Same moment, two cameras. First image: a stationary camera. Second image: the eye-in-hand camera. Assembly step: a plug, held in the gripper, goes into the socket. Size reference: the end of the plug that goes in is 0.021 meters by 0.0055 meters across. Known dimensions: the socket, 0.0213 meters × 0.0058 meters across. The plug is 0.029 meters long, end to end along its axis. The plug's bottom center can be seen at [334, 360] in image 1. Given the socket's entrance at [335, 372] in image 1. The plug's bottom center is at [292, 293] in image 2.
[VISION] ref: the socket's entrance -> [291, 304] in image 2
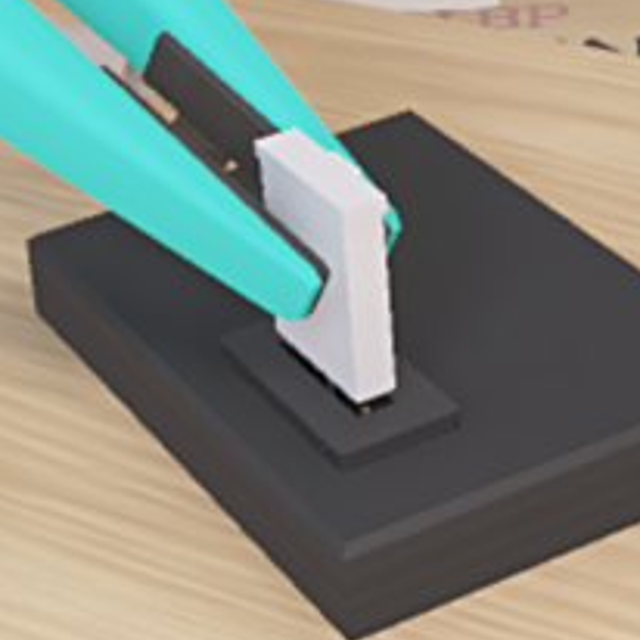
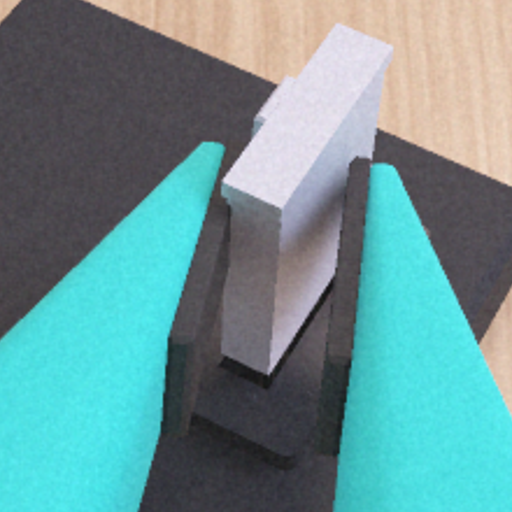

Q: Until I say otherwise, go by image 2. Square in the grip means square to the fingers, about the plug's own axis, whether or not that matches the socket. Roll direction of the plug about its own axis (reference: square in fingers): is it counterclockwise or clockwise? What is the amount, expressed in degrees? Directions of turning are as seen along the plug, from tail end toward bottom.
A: 21° clockwise
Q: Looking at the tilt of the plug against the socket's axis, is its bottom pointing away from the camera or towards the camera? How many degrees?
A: 0°
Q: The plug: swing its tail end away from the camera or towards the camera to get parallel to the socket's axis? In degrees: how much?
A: 0°
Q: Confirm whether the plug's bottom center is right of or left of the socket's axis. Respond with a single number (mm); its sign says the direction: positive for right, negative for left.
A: 0
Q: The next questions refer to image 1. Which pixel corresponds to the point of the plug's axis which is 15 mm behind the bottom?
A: [326, 261]
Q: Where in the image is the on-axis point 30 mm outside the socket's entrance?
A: [318, 172]
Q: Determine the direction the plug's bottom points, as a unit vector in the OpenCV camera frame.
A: [0.11, 0.89, 0.44]
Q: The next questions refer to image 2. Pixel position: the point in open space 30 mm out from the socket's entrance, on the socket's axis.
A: [310, 116]
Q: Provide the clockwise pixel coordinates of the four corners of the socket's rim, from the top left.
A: [313, 224], [360, 246], [267, 390], [217, 366]
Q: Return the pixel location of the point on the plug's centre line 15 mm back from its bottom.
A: [301, 204]
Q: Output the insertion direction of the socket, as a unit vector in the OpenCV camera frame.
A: [-0.06, 0.57, 0.82]
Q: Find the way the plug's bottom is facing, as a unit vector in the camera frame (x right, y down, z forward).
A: [-0.06, 0.57, 0.82]
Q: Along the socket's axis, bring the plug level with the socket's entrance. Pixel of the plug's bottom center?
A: [291, 303]
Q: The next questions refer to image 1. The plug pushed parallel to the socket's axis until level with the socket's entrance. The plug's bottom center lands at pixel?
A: [335, 372]
